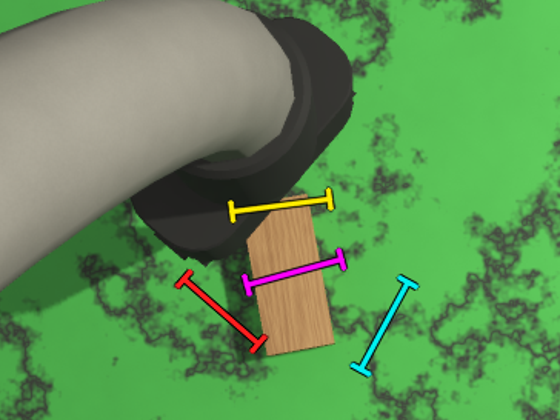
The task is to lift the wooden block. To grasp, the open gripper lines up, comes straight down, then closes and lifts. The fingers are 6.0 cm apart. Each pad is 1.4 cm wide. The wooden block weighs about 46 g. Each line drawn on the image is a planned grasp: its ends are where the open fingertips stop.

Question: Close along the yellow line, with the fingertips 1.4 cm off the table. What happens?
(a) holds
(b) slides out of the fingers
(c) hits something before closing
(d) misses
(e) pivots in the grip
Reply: a
